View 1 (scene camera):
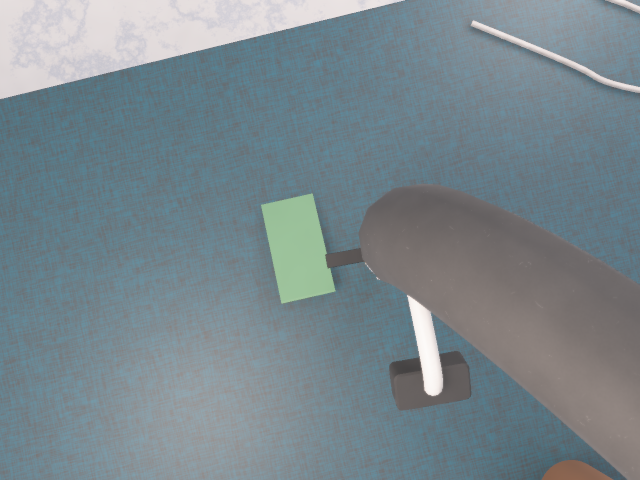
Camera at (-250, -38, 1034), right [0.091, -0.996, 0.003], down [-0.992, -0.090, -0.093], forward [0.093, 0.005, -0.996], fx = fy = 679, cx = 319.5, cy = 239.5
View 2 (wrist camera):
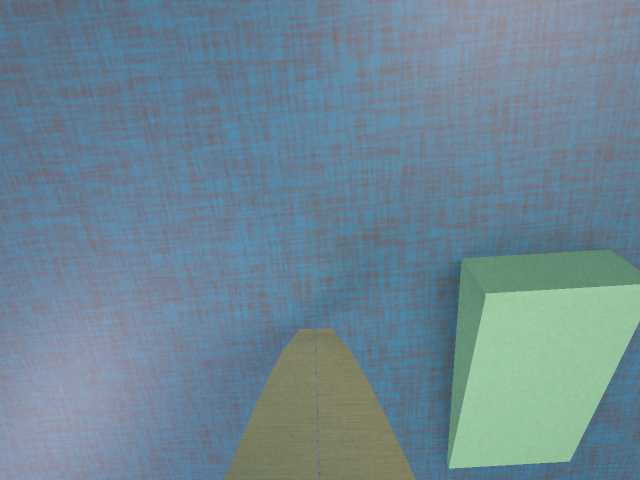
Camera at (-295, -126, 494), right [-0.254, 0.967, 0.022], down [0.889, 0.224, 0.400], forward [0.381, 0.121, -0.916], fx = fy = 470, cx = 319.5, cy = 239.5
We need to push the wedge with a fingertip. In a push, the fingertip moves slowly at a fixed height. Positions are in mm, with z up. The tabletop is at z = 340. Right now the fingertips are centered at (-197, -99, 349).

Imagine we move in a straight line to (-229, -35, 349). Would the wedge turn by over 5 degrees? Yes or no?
Yes

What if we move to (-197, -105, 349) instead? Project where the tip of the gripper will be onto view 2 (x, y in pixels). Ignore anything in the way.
(300, 334)

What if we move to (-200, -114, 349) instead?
(276, 322)
